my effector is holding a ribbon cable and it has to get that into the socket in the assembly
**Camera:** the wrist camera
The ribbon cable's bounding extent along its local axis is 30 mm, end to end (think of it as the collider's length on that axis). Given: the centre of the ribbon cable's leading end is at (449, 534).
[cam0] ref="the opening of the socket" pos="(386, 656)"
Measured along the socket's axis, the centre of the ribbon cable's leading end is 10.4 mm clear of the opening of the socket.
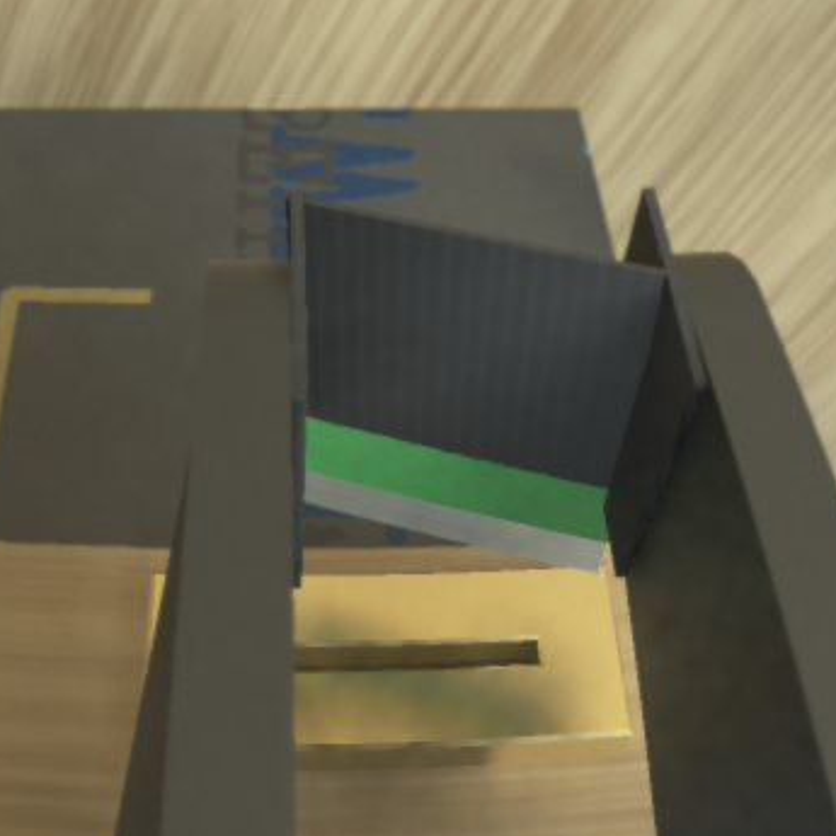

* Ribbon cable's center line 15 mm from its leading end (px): (459, 402)
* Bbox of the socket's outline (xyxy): [230, 637, 540, 670]
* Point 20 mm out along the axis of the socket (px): (407, 529)
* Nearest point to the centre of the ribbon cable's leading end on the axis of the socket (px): (396, 596)
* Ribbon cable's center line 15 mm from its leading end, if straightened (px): (473, 418)
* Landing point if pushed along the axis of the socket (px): (435, 598)
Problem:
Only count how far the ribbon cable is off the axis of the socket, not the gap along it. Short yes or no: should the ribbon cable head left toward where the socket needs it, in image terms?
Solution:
Yes
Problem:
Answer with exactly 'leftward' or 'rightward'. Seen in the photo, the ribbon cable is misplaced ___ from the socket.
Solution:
rightward
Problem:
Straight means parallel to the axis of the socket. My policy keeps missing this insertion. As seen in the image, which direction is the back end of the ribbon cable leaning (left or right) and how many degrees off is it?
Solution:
Left, 3.8 degrees
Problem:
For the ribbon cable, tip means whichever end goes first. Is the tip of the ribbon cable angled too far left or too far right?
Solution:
Too far right
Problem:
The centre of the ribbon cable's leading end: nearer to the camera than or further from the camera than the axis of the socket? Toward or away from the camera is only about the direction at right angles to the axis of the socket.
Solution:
Further
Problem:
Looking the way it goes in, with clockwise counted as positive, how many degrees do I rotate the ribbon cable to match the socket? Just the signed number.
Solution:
-20.9
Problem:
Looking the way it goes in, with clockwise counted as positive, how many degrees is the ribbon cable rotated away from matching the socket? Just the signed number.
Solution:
+20.9
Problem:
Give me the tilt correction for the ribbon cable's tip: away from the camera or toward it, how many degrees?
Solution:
Away from the camera, 4.3°
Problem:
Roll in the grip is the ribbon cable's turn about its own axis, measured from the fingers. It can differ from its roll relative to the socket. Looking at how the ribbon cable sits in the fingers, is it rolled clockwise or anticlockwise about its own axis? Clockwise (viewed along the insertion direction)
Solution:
Clockwise
